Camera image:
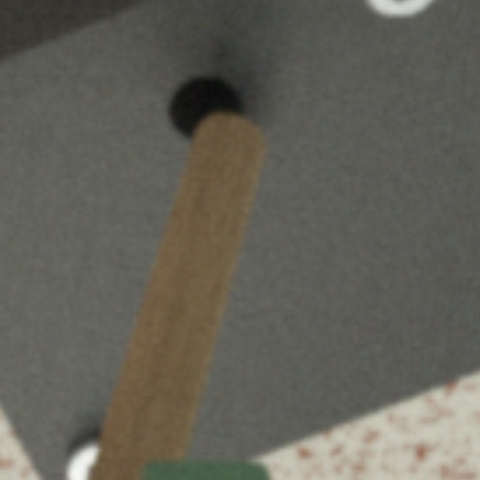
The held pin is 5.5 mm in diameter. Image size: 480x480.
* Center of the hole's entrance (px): (205,109)
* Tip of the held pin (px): (232,138)
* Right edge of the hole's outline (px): (242,105)
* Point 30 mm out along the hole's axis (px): (232,377)
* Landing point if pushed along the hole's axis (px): (230,125)
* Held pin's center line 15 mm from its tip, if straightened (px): (247,262)
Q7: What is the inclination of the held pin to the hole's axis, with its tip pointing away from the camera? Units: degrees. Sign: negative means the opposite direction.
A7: -8
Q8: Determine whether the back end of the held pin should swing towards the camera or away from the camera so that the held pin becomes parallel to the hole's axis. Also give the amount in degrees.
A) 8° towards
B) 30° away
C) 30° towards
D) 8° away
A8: A
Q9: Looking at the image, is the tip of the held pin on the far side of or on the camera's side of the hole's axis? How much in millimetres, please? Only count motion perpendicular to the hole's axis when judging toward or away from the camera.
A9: 1.7 mm to the far side
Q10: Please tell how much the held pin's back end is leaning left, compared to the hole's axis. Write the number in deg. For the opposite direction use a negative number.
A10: 16
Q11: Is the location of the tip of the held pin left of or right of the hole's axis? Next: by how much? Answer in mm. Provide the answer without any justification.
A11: 1.7 mm right
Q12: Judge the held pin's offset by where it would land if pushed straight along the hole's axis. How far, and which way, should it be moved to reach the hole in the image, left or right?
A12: 1.7 mm left
